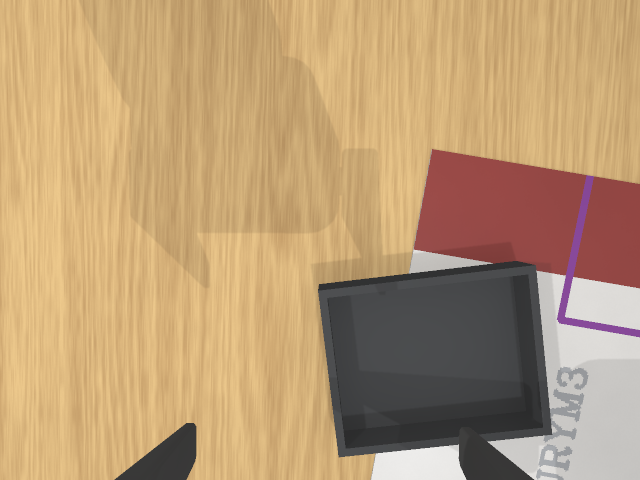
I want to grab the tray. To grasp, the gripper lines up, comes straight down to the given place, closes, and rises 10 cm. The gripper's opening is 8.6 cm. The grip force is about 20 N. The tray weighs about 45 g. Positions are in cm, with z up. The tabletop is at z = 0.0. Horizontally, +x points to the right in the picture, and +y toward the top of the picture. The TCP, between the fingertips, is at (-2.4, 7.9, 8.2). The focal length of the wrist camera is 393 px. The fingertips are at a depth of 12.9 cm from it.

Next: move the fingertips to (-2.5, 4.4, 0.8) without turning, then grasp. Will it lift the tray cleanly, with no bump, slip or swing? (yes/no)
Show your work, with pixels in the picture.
Open fingertips: (244, 424) and (409, 427)
Their height above the table: 0.8 cm
Way in: a finger hits the tray at (414, 440).
Answer: no

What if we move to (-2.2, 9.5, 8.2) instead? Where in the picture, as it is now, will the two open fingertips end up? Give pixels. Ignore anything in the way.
(201, 393) and (466, 397)

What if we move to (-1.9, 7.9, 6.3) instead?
(227, 411) and (456, 415)

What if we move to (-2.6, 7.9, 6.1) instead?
(209, 409) and (435, 412)

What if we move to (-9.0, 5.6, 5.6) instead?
(55, 457) and (269, 460)

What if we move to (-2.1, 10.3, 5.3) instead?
(226, 342) and (443, 344)
